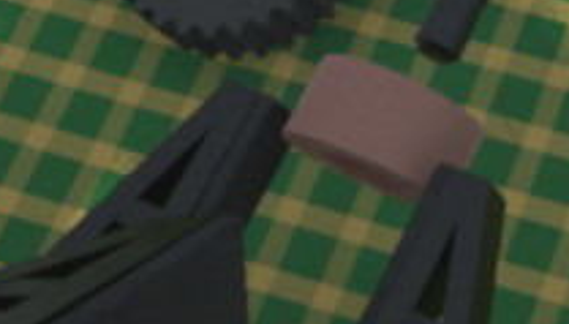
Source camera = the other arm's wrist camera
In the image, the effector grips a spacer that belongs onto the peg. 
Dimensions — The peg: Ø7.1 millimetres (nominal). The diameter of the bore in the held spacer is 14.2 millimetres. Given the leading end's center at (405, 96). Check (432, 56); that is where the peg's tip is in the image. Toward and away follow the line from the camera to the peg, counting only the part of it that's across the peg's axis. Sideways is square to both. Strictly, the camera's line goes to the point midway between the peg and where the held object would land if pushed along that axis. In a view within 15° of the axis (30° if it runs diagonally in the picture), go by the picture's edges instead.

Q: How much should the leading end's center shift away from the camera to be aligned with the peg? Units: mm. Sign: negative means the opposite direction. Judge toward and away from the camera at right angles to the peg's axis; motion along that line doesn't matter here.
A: 2
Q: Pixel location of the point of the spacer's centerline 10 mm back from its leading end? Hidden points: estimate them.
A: (372, 160)
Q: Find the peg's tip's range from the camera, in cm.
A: 19.0 cm
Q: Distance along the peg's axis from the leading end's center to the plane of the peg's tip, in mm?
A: 7 mm
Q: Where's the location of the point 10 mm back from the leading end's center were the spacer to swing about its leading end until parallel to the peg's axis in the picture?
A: (372, 160)
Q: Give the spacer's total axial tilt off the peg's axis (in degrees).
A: 0°
